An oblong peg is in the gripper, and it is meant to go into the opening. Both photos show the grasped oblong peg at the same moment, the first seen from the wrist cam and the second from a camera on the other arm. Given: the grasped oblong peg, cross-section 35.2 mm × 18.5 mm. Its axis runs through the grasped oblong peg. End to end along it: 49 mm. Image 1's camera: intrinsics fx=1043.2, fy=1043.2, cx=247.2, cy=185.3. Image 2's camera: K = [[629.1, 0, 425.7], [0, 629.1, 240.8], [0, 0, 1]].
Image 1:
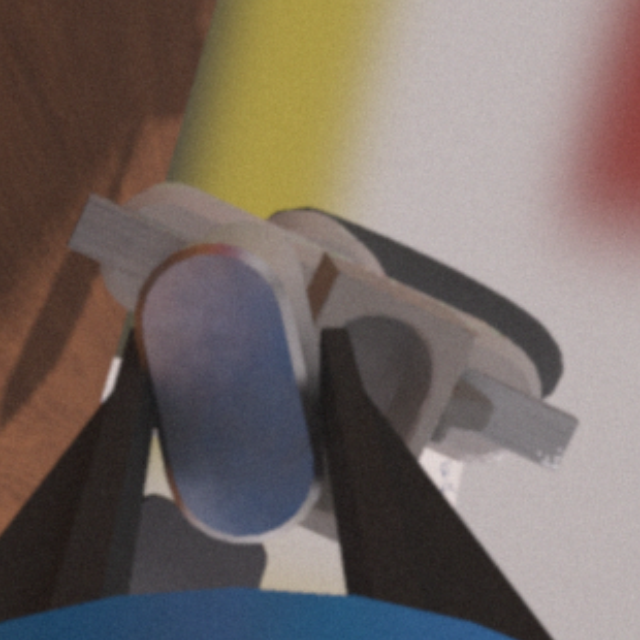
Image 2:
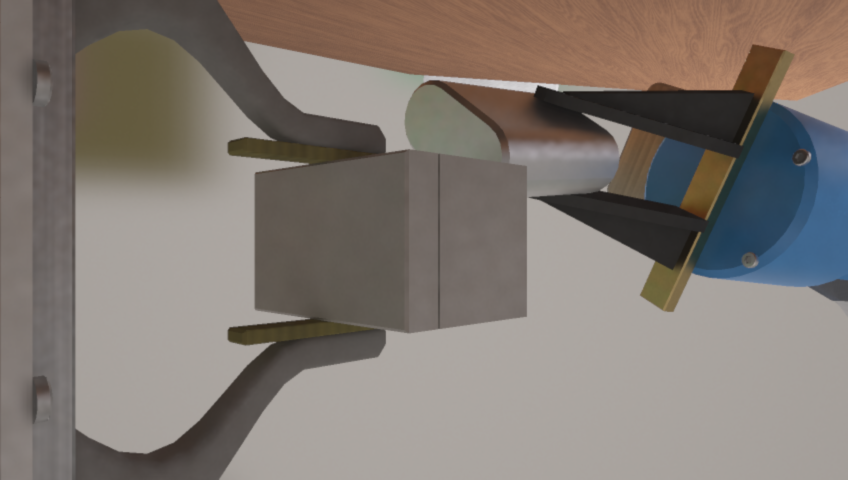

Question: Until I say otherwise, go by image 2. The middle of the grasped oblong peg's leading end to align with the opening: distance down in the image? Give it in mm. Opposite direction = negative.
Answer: 22.2

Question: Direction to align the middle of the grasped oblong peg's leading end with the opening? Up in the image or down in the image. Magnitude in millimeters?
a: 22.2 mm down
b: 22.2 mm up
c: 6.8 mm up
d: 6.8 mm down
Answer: a

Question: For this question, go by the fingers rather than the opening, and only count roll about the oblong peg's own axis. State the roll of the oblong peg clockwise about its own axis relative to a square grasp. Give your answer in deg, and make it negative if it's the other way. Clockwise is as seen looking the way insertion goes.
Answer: -13

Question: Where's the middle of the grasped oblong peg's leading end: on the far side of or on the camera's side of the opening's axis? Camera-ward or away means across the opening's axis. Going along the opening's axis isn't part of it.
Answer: far side

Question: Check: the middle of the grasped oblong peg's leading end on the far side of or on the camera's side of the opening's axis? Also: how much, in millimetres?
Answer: far side, 11.4 mm

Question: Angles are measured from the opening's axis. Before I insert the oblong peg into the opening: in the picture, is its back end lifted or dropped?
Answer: Lifted

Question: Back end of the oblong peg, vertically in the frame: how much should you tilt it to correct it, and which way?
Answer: 5°, down

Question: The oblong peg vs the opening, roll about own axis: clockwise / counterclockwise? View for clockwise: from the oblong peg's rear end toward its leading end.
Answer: counterclockwise

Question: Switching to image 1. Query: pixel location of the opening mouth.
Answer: (355, 415)

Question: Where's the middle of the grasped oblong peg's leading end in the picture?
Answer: (255, 328)

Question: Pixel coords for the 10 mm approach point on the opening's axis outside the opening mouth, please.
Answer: (362, 432)

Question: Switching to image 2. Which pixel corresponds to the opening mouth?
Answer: (440, 241)

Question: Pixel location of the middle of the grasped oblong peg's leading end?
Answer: (449, 138)

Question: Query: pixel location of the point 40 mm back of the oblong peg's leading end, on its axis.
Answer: (550, 142)

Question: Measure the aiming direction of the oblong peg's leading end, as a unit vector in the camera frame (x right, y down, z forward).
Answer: [-0.71, 0.09, -0.70]

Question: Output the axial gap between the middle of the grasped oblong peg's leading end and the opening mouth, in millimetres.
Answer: 12.1 mm

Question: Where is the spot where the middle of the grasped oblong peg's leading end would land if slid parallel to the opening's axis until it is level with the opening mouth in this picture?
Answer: (411, 131)

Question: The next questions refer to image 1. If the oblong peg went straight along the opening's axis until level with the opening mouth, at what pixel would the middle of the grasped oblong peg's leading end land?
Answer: (254, 315)
